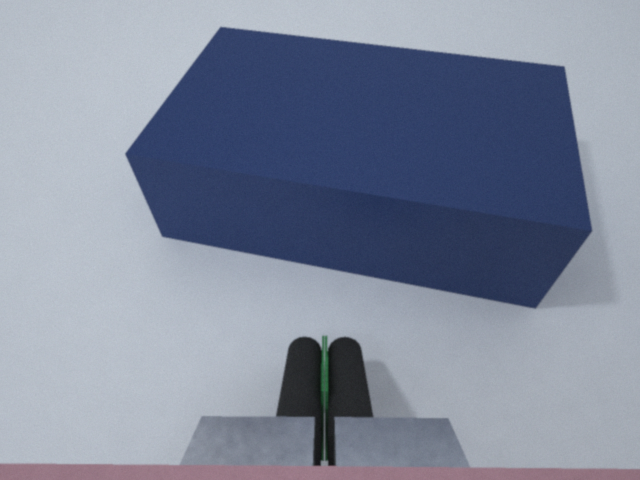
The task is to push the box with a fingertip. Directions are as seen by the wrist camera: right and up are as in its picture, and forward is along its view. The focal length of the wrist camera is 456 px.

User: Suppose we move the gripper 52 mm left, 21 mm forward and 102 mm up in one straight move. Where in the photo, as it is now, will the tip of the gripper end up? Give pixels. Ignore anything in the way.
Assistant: (165, 35)

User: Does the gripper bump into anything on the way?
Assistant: Yes.
